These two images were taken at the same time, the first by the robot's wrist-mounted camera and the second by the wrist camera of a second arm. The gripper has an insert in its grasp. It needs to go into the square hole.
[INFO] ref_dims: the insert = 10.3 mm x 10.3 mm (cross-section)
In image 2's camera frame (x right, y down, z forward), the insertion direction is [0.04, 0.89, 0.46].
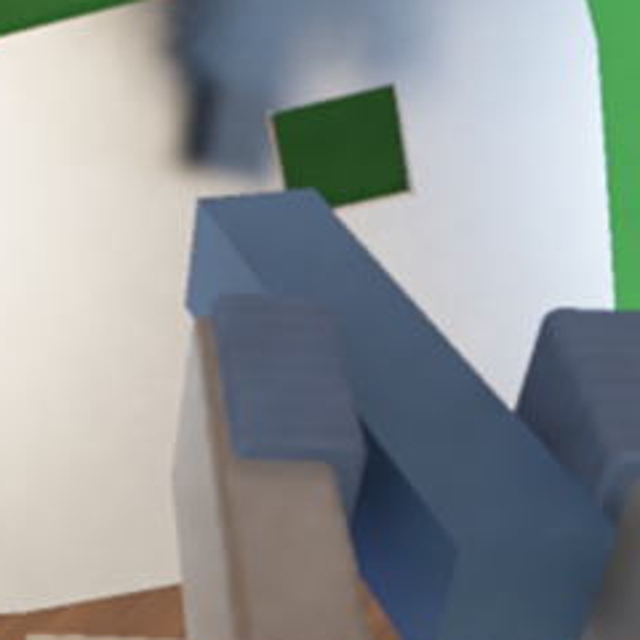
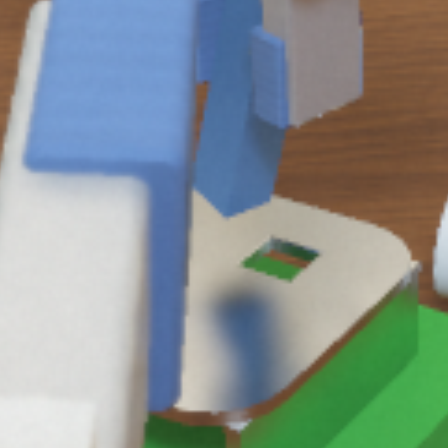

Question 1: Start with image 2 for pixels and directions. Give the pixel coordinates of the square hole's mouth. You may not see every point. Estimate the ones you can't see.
(279, 258)
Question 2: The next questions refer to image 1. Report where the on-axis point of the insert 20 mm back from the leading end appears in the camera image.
(344, 375)
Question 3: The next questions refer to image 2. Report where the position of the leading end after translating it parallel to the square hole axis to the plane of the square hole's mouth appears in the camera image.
(232, 245)
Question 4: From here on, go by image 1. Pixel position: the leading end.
(247, 247)
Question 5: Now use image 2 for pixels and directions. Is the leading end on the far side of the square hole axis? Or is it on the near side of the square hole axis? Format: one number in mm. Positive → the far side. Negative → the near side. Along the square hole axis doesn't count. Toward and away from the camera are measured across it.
5
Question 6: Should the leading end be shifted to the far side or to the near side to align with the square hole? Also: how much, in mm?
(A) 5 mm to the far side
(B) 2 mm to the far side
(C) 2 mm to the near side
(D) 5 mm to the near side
D
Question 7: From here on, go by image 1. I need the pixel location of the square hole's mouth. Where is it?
(342, 155)
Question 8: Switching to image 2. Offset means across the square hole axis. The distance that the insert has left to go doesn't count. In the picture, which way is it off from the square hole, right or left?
left
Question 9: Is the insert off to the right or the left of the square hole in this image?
The left
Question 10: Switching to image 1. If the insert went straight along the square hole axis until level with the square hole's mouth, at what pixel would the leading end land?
(235, 186)
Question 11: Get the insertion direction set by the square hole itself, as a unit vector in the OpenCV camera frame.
[0.04, -0.59, 0.81]
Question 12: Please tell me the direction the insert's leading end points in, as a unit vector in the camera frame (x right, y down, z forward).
[-0.22, -0.55, 0.80]
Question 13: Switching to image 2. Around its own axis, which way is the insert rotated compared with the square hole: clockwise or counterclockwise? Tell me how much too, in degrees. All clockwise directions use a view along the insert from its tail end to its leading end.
18.2° clockwise
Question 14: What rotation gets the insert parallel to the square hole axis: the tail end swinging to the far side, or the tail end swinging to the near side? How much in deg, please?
10.8° to the far side
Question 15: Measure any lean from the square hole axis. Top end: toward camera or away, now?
toward
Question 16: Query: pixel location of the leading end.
(230, 193)
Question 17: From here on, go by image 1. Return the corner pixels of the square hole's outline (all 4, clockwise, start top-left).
(270, 116), (395, 85), (411, 193), (291, 220)
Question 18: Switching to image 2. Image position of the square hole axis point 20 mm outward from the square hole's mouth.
(276, 160)
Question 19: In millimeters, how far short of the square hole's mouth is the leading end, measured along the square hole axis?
11 mm
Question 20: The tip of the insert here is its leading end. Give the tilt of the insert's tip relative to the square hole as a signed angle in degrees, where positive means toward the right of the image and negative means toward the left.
-10.7°
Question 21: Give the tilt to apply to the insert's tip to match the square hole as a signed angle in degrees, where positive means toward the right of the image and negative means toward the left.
+10.7°
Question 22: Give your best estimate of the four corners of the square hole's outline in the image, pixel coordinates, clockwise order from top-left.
(237, 264), (270, 237), (321, 252), (289, 280)
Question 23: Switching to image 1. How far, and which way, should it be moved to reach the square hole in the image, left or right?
10 mm right
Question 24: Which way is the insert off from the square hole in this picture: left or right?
left
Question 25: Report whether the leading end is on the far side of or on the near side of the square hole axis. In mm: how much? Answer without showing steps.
0 mm
